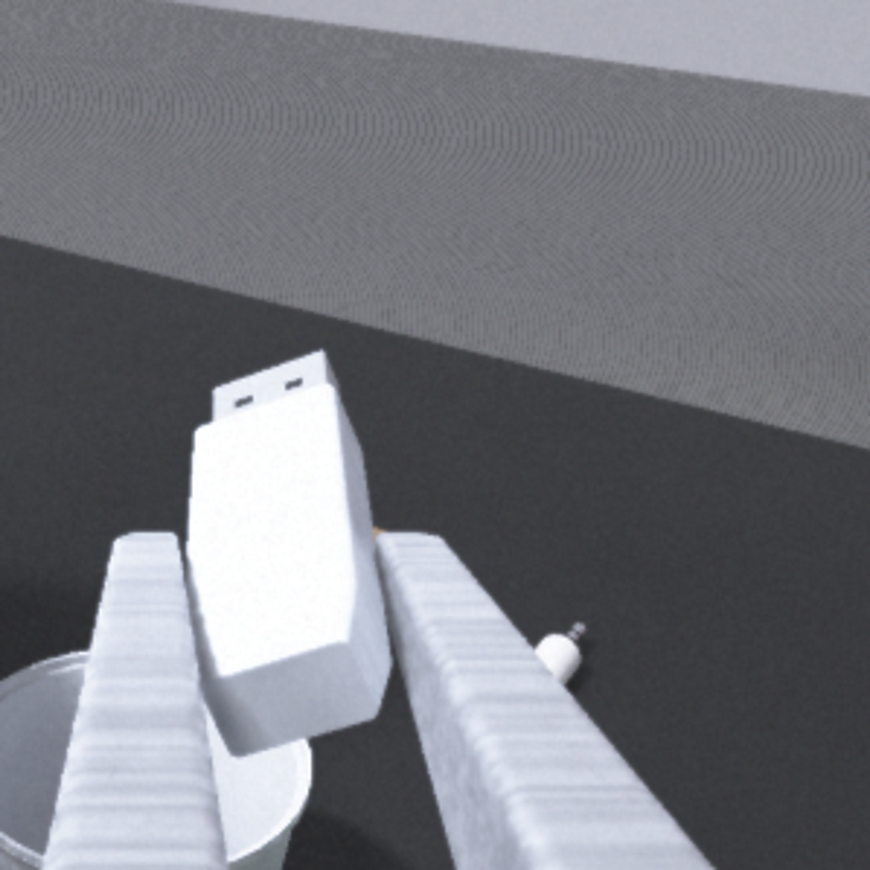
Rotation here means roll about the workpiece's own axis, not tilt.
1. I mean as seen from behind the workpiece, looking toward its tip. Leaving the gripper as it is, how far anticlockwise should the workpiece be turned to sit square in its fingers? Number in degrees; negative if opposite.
-24
